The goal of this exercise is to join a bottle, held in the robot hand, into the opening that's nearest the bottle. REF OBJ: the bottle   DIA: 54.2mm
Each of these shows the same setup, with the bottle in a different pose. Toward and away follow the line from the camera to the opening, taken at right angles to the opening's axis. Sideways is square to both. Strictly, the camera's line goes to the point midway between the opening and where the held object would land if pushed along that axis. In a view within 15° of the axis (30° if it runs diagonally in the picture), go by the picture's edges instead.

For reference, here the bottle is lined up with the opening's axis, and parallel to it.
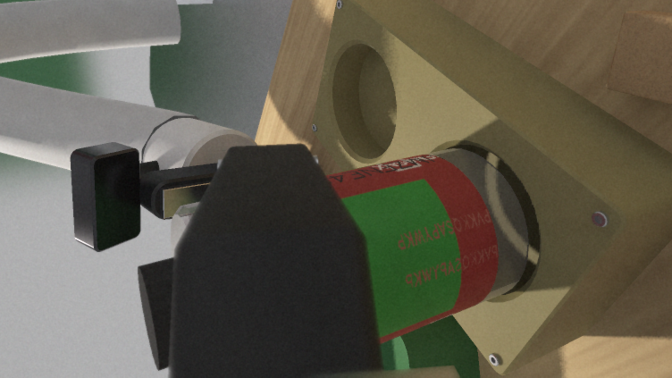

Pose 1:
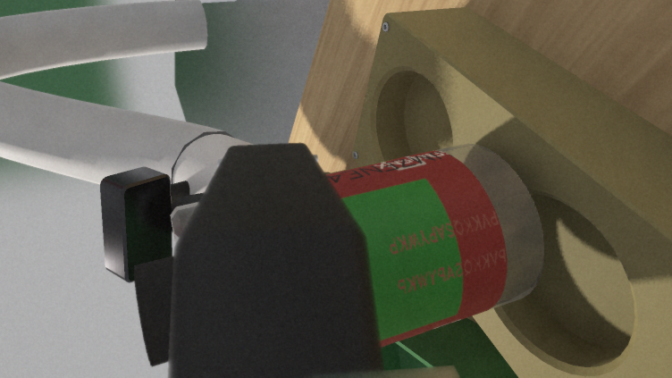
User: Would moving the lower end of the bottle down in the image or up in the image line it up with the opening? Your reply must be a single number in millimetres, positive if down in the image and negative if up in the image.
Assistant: +23
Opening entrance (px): (542, 279)
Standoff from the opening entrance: 6 mm

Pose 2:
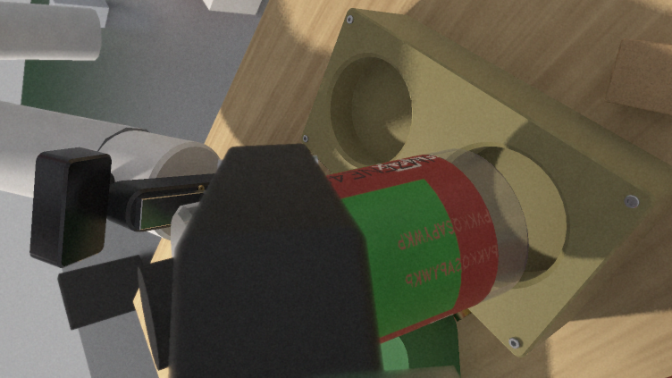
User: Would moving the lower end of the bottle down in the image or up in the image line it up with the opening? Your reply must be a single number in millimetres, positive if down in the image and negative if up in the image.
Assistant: +1
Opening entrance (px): (491, 214)
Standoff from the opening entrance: 24 mm

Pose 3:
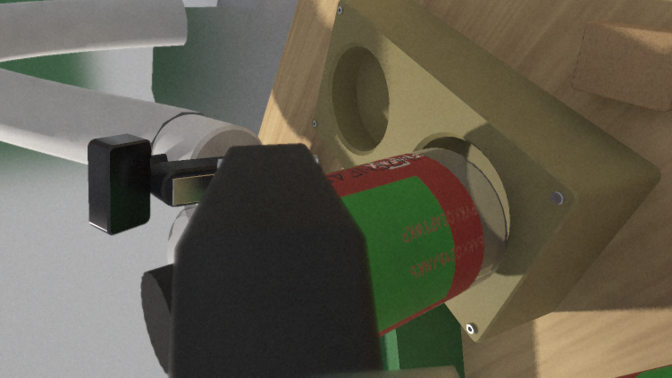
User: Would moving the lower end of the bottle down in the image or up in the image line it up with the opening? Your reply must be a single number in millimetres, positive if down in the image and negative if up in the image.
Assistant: -4
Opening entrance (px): (450, 203)
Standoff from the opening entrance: 10 mm
